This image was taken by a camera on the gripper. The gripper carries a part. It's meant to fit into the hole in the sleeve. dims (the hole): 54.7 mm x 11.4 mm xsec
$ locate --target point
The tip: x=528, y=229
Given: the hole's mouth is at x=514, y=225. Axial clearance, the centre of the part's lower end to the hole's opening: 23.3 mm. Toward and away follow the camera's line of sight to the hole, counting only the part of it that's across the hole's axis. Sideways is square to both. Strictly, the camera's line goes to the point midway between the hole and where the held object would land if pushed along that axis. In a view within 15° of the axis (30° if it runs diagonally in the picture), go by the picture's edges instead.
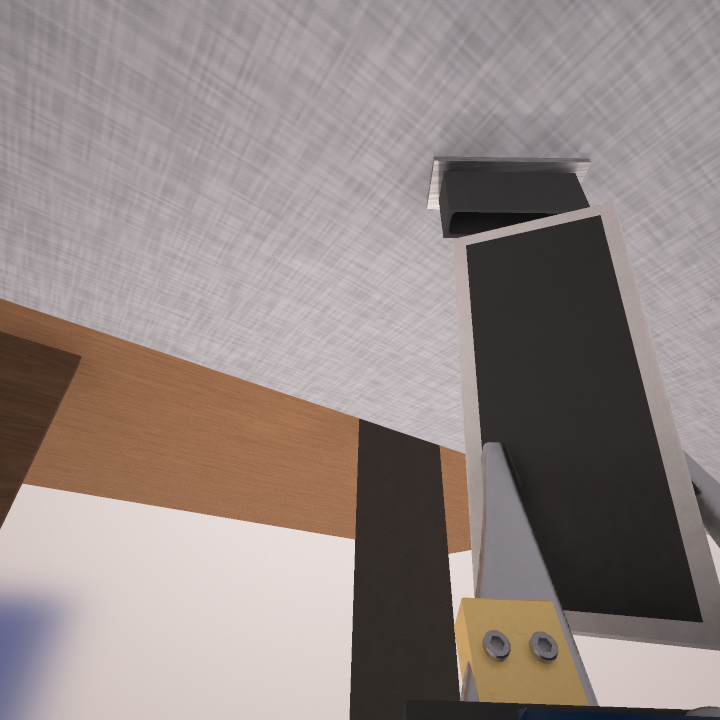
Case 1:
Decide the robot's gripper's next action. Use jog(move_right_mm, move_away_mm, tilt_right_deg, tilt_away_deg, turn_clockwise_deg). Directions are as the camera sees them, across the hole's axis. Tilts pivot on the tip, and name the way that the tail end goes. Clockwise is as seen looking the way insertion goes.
jog(-4.2, 16.5, 5, -8, 23)
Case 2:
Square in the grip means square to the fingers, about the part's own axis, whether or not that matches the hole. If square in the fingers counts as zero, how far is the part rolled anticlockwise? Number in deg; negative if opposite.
23
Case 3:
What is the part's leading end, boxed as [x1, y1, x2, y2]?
[454, 201, 611, 252]
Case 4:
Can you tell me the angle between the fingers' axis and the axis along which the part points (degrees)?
33
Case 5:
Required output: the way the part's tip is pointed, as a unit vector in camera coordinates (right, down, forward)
[0.04, -0.91, 0.41]
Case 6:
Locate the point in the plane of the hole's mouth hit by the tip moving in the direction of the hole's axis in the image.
x=516, y=190
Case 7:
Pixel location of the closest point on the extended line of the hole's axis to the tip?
x=525, y=263
